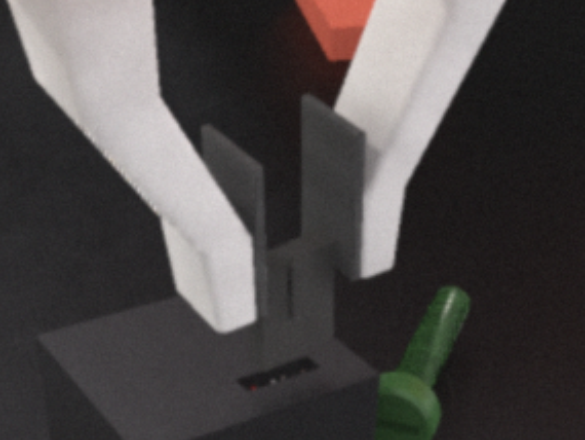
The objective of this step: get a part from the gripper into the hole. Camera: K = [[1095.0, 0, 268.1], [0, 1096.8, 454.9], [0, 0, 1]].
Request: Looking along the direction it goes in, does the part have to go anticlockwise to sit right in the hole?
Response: No

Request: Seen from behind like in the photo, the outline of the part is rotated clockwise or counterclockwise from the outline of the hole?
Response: counterclockwise

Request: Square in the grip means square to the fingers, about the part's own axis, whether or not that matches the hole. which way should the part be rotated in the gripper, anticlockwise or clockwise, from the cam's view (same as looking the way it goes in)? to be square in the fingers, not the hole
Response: clockwise

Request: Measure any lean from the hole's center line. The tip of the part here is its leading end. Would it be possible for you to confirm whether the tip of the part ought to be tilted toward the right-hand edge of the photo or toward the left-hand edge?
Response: It ought to be tilted toward the left-hand edge.

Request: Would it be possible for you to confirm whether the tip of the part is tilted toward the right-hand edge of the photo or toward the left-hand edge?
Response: It is tilted toward the right-hand edge.

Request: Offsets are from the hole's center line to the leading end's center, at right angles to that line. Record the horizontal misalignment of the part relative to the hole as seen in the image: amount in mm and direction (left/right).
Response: 3 mm right

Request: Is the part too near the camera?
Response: Yes

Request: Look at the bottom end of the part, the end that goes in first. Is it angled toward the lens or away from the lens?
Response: away
